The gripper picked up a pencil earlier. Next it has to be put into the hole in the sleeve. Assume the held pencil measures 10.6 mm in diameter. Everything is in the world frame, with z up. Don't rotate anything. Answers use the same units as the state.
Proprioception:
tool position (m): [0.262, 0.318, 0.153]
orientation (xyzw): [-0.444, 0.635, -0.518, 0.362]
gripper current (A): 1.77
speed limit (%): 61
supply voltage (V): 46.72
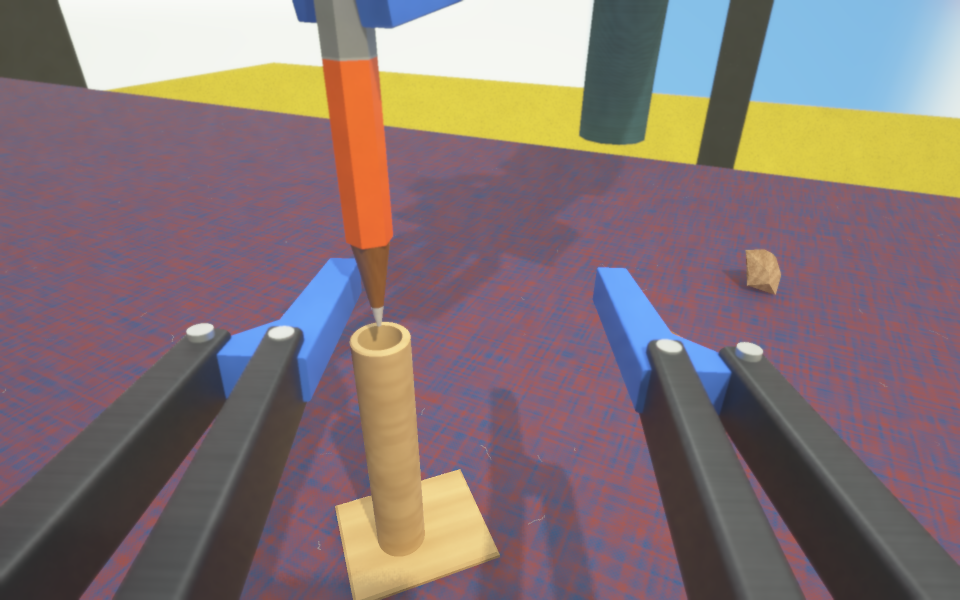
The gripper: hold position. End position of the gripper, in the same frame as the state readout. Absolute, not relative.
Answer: [0.262, 0.318, 0.153]

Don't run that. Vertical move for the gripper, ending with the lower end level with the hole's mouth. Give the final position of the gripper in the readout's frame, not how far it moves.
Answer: [0.262, 0.318, 0.149]
